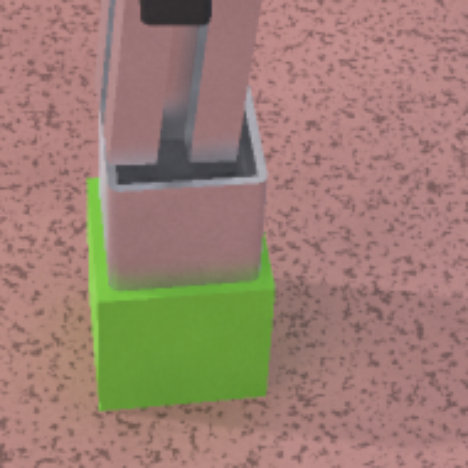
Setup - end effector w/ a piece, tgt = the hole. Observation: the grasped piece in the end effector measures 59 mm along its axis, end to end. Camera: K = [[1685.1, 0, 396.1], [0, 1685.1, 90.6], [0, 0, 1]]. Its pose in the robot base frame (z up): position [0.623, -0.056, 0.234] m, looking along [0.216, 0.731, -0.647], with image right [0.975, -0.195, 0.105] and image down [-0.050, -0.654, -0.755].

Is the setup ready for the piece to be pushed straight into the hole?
No. Tilt the piece's rear end 4° left, pivoting on its lower end. Roll it 3° clockwise, as seen from its rear end. Shift the piece 2.8 mm right and 1.2 mm to the near side. Then slide it straight in.

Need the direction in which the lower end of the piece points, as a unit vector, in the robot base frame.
[-0.08, 0.00, -1.00]

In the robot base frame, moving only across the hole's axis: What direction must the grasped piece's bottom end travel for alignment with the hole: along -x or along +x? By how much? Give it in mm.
+x, 2.7 mm

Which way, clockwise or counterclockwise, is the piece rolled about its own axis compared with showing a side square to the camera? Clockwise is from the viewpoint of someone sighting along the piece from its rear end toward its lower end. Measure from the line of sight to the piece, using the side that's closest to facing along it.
counterclockwise

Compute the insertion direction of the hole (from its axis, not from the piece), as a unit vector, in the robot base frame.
[0.00, 0.00, -1.00]

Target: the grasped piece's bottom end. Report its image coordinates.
(164, 120)

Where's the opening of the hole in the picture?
(181, 133)

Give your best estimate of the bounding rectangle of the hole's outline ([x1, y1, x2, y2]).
[107, 85, 258, 184]

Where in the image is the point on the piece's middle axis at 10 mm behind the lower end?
(169, 73)

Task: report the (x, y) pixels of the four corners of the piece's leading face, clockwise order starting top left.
(94, 81), (215, 79), (236, 161), (108, 165)

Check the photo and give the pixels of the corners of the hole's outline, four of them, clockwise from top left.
(107, 92), (240, 85), (258, 176), (117, 184)

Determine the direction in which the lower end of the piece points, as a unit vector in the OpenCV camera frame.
[-0.18, 0.76, 0.63]

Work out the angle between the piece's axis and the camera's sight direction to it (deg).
49°

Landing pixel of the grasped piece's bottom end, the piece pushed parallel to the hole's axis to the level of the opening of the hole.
(163, 127)
